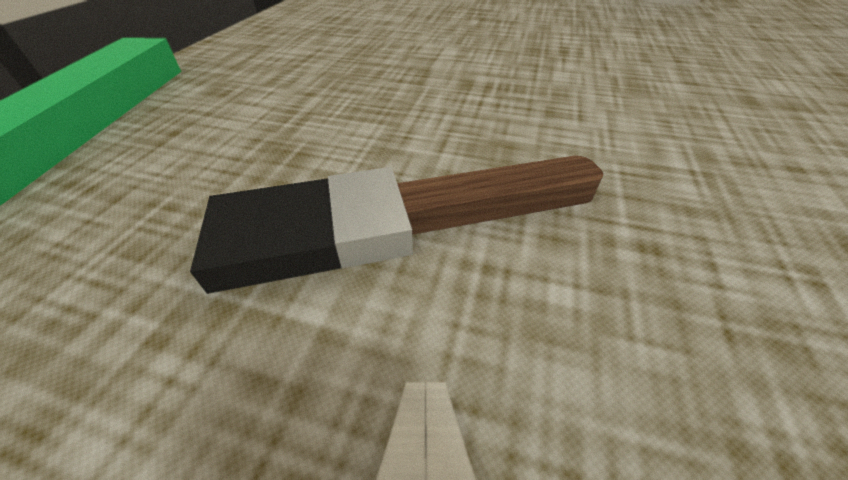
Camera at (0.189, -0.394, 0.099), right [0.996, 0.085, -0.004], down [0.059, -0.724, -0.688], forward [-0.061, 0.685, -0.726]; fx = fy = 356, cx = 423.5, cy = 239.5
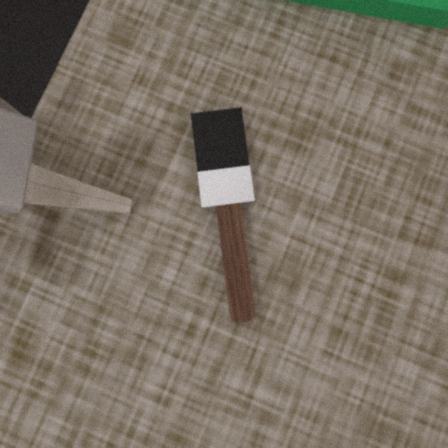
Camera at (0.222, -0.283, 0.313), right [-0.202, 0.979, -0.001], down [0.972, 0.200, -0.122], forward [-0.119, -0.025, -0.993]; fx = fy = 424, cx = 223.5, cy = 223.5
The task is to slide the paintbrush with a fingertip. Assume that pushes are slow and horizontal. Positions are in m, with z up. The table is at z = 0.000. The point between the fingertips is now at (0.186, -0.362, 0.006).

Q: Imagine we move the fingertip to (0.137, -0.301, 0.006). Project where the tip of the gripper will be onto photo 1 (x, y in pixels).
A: (308, 223)

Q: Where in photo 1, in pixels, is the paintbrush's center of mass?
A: (390, 210)

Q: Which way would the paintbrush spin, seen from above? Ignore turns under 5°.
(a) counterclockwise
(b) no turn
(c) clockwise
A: c
